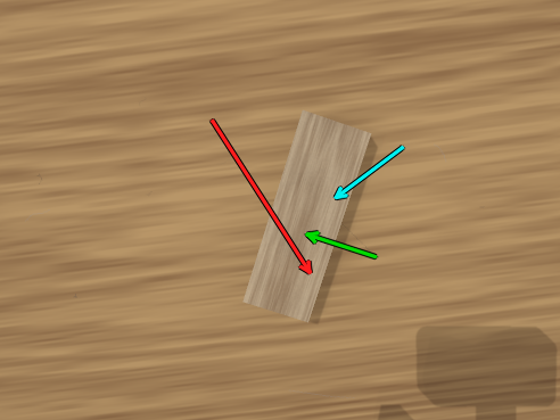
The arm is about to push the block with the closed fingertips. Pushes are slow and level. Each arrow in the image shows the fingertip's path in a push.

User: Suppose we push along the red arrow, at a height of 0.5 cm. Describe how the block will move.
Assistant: It slides, and turns counterclockwise by about 35° (seen from above).
